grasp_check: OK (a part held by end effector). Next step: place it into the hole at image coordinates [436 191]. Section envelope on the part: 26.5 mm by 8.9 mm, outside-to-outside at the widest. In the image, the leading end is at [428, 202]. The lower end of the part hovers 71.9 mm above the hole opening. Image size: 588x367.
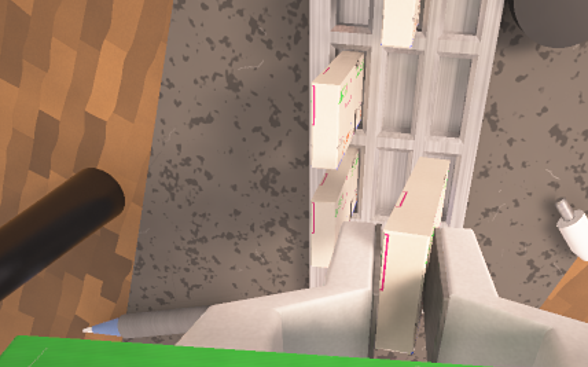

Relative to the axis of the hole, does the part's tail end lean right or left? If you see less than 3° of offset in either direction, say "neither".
Left
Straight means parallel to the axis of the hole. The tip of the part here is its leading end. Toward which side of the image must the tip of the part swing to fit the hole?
Left
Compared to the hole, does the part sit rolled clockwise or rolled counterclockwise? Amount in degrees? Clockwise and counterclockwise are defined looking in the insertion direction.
0°
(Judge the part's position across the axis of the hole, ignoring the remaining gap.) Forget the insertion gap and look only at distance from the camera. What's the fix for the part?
Move it away from the camera.
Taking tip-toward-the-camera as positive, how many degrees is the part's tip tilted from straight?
-6 degrees
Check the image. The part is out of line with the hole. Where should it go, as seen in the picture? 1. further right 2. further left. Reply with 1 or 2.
1
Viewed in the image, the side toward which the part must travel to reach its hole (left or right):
Right
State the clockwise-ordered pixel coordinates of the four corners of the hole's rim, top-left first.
[427, 156], [456, 158], [445, 224], [418, 221]
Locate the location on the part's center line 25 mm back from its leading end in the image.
[419, 229]
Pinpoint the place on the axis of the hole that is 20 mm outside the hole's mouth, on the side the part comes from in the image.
[436, 209]
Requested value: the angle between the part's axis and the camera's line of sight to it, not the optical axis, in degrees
17
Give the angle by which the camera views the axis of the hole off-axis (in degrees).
21
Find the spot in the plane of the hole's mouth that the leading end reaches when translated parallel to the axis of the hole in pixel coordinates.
[431, 135]
